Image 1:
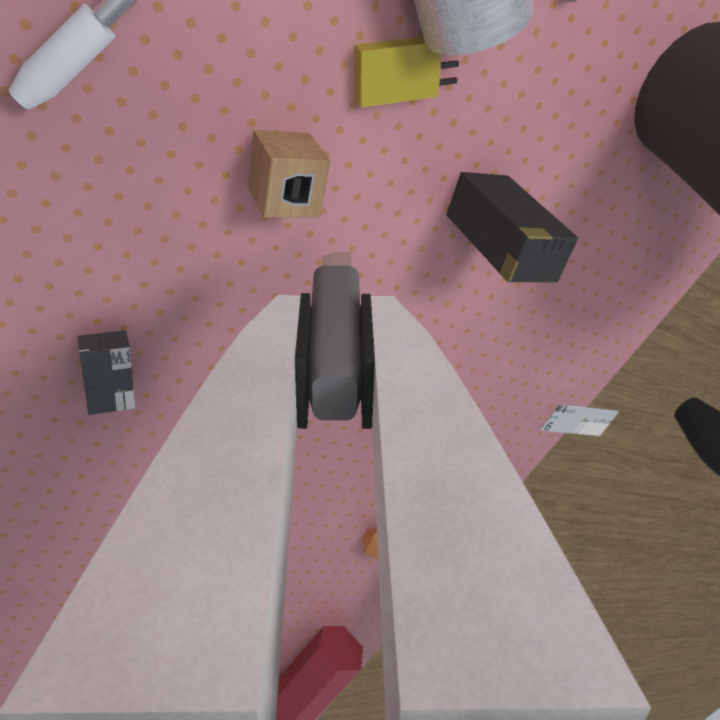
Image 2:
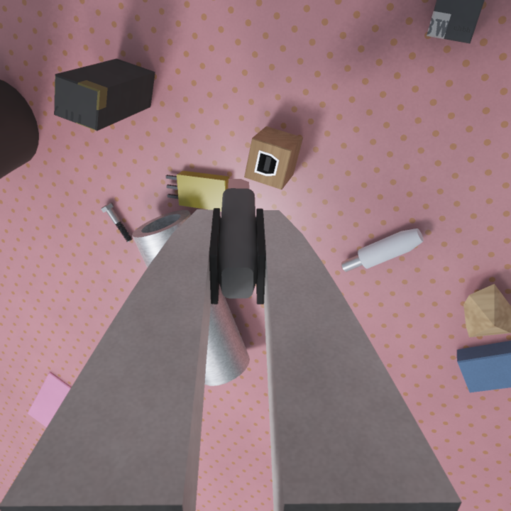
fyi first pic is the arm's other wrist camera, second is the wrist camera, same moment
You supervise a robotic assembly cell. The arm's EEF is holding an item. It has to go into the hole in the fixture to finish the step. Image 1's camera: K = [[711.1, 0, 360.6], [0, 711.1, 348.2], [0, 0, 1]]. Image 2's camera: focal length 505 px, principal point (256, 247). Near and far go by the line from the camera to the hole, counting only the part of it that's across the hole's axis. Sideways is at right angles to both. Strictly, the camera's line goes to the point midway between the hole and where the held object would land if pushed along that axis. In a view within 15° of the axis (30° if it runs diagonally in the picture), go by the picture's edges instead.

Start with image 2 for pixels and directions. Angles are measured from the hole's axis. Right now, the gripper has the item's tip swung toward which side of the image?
Left

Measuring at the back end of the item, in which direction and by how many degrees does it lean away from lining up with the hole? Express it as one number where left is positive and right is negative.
-20°

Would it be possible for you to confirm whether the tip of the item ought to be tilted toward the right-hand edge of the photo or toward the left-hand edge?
It ought to be tilted toward the right-hand edge.

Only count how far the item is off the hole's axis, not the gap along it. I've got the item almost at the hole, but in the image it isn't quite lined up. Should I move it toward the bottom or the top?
bottom

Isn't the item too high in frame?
Yes

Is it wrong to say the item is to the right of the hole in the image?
No

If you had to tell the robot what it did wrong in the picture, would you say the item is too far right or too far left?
I'd say it's too far right.

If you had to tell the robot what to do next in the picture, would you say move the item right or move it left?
I'd say move it left.

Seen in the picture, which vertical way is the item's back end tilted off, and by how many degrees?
Down, 6°

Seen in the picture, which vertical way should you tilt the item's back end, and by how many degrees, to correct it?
Up, 6°

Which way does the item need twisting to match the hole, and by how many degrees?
Clockwise, 10°

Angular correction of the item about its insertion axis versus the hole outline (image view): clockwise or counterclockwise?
clockwise

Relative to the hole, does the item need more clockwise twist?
Yes.
